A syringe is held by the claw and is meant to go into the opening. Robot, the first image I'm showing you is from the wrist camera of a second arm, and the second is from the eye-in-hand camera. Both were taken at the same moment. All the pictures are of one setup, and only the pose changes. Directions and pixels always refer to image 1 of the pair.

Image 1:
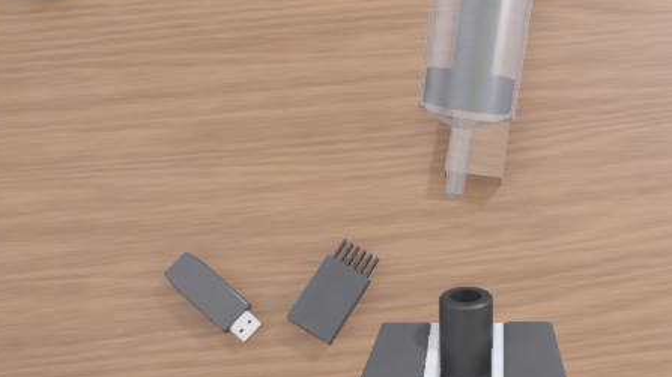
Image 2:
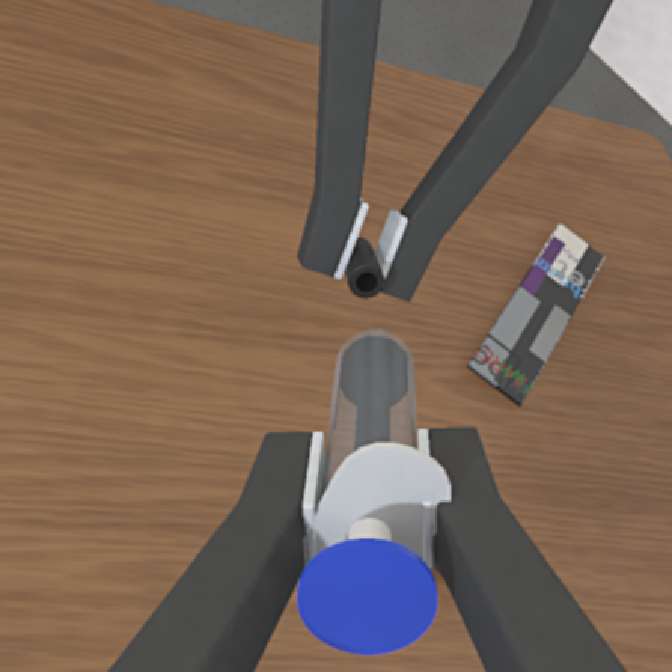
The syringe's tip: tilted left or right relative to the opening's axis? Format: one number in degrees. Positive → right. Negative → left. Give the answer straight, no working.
-9
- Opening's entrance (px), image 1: [465, 296]
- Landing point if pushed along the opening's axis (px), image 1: [454, 283]
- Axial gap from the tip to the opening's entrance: 18 mm

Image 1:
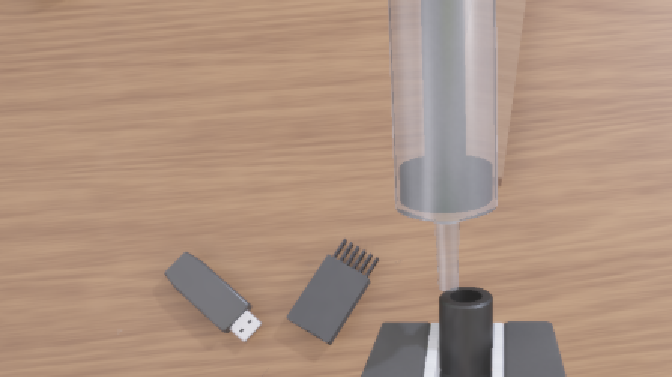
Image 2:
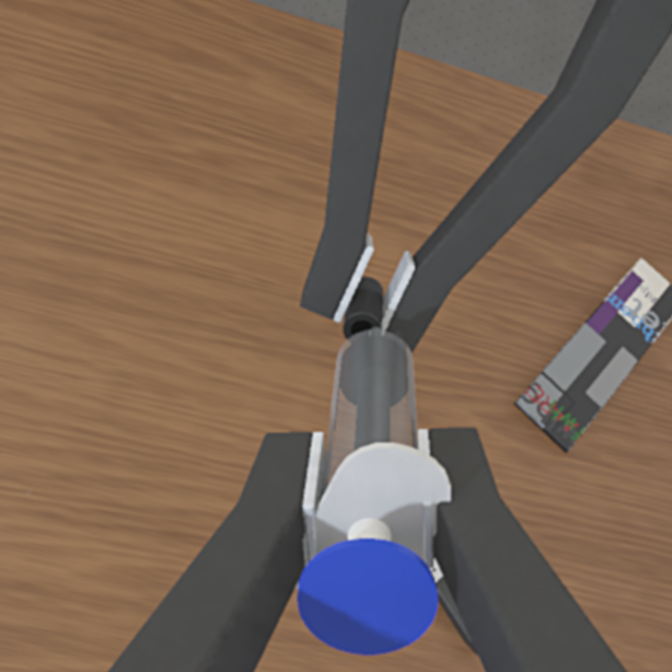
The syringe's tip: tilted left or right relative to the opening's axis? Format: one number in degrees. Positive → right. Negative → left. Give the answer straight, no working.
0
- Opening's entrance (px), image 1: [465, 296]
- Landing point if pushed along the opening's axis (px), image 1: [448, 300]
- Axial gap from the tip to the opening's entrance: 3 mm
